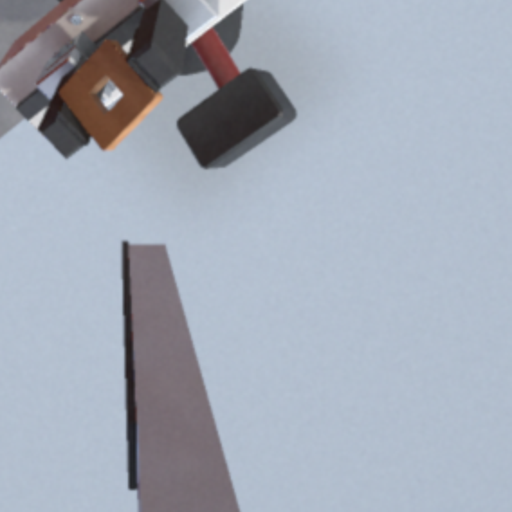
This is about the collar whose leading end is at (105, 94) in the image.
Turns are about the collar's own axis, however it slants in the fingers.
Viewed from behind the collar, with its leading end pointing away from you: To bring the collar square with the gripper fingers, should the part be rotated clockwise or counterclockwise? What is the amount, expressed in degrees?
counterclockwise, 9 deg
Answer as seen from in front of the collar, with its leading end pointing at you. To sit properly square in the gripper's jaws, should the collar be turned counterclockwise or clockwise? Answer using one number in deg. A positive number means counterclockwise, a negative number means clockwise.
-9
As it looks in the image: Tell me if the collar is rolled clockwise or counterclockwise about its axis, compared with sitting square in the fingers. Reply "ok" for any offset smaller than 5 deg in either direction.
counterclockwise
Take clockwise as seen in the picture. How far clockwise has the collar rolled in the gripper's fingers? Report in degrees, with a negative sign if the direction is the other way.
-9
